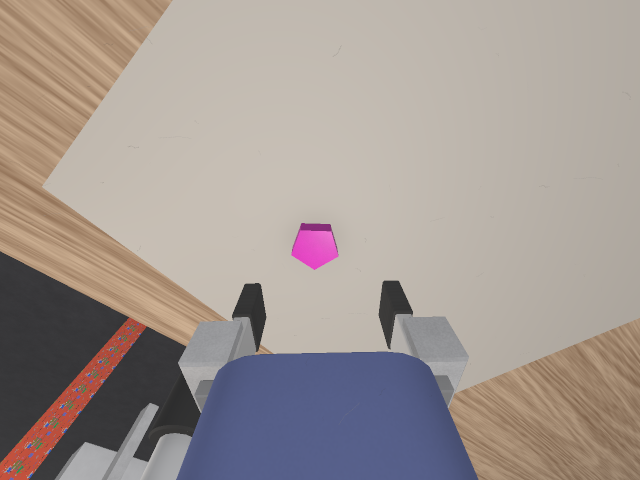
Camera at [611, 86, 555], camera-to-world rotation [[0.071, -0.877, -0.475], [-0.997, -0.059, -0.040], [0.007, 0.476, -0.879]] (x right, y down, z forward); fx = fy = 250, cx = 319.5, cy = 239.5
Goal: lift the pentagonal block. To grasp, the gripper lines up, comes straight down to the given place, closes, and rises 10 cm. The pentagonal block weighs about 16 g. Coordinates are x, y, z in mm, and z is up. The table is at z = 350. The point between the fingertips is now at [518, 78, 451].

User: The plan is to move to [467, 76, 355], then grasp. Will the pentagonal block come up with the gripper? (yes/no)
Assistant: no
